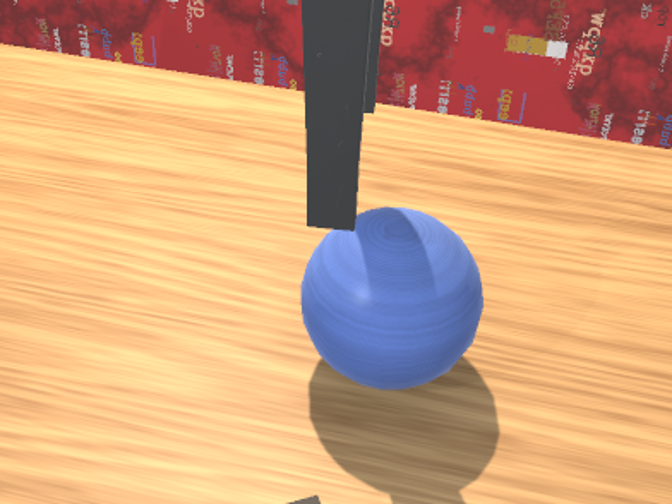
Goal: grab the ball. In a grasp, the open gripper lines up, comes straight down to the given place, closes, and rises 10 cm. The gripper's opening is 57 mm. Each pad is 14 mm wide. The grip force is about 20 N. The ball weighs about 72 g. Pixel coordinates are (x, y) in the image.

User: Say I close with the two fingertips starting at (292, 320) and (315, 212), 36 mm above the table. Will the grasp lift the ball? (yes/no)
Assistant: no
